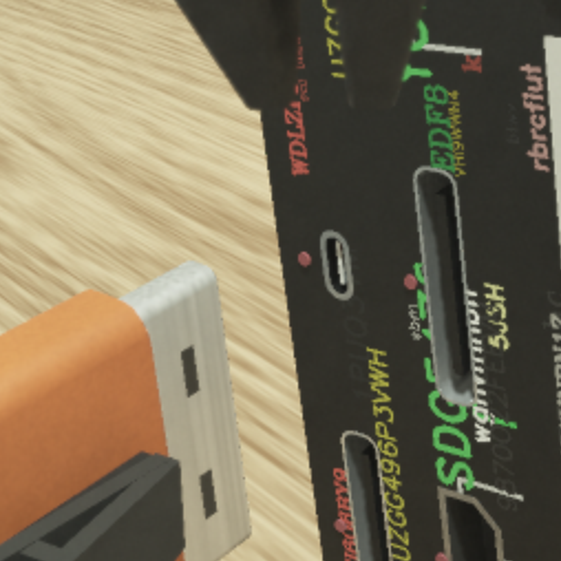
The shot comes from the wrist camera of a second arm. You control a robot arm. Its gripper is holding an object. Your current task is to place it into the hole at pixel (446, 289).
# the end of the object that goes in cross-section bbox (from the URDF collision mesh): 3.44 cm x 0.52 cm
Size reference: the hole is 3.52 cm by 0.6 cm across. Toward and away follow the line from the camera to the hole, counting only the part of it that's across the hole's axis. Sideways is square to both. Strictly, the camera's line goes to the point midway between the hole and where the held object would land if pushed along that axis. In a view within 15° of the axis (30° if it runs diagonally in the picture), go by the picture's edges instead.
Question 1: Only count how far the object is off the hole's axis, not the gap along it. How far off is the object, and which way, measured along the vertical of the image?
6.5 mm toward the top
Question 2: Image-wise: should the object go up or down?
Down
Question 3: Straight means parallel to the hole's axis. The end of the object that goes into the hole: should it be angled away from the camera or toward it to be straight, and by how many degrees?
Away from the camera, 4.2°
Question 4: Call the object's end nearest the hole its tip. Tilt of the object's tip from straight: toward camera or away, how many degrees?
Toward, 4.2°
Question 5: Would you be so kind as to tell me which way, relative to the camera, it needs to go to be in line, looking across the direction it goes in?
Away from the camera
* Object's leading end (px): [220, 401]
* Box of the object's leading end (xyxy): [184, 256, 254, 541]
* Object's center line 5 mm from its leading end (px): [186, 424]
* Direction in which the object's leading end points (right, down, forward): [0.61, -0.27, 0.74]
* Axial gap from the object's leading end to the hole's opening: 4.44 cm
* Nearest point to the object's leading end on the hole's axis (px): [233, 467]
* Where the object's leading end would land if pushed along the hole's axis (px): [438, 234]
